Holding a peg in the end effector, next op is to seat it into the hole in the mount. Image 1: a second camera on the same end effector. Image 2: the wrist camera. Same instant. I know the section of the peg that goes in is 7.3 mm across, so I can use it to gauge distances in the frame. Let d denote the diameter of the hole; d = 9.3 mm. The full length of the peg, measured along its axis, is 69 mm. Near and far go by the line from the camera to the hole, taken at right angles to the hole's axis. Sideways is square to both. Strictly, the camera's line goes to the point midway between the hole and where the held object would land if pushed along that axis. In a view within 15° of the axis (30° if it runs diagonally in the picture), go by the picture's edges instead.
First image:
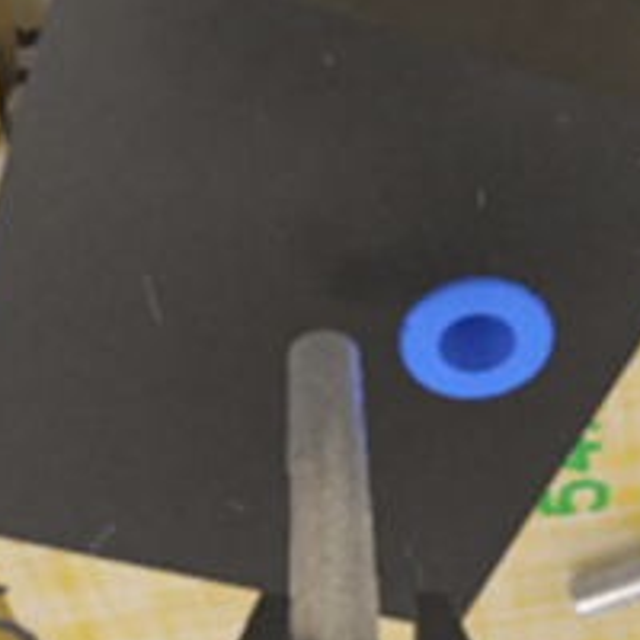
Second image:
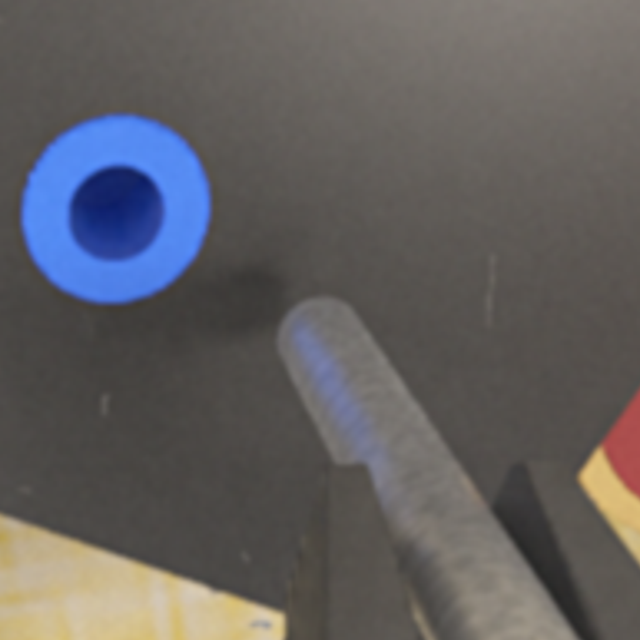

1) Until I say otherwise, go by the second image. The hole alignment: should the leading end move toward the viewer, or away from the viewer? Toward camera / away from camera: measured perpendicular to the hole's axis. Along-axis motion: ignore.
Toward
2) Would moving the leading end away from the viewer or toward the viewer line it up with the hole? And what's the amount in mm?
15.7 mm toward
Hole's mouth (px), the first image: (477, 344)
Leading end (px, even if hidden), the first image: (323, 350)
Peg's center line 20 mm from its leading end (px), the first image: (329, 497)
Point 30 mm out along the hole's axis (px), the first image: (519, 555)
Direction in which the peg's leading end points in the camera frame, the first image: [-0.03, -0.53, 0.85]
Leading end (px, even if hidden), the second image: (315, 332)
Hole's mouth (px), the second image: (116, 214)
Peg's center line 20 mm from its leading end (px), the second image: (369, 422)
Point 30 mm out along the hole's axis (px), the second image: (148, 327)
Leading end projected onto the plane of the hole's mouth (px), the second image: (296, 298)
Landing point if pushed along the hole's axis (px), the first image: (320, 295)
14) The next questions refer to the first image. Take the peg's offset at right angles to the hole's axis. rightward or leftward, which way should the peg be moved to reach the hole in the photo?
rightward
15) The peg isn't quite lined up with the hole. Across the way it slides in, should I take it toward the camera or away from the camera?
away
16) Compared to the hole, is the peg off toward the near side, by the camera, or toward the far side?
Toward the near side, 10.1 mm.
